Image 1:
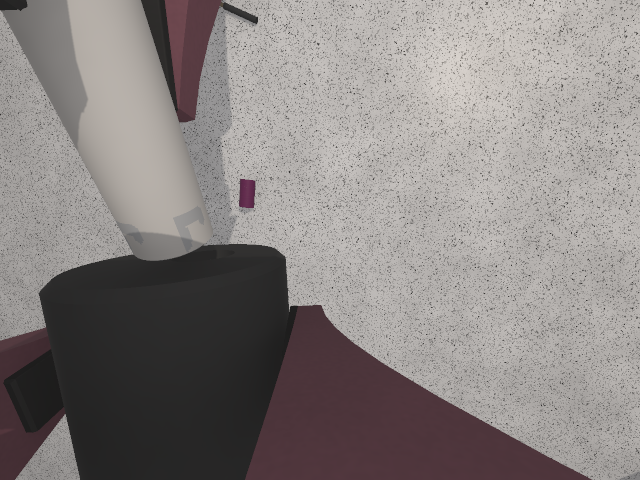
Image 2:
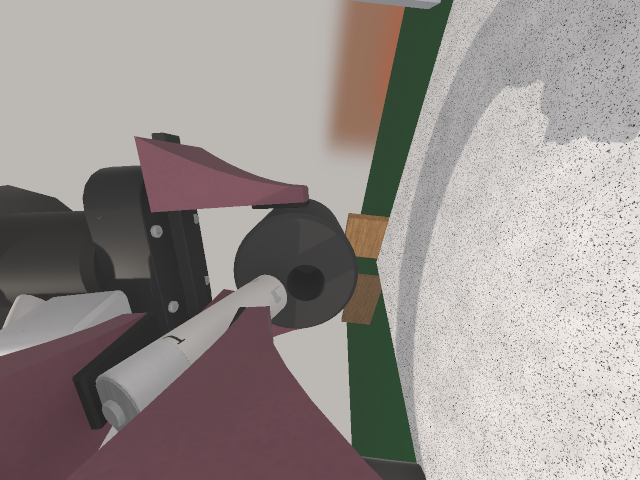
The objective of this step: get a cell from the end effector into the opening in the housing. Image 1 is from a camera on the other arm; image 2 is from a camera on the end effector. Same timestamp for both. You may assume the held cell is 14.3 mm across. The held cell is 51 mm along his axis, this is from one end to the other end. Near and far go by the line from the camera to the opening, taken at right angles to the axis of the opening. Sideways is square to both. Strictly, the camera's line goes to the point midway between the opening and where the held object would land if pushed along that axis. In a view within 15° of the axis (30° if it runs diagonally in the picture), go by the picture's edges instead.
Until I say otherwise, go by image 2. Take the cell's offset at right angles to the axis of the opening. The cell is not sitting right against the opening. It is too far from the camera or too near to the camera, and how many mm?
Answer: Too far from the camera, by 4 mm.
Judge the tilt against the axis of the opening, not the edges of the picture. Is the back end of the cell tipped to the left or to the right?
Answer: left
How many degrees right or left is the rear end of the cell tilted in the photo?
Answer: 23.6° left.
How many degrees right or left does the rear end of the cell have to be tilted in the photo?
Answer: 23.6° right.
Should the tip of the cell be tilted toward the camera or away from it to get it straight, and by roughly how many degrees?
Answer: Away from the camera, 5.8°
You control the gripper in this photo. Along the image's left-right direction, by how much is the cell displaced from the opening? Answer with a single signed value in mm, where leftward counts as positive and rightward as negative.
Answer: +12 mm
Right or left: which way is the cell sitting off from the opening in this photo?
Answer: left
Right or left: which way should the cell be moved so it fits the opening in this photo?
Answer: right
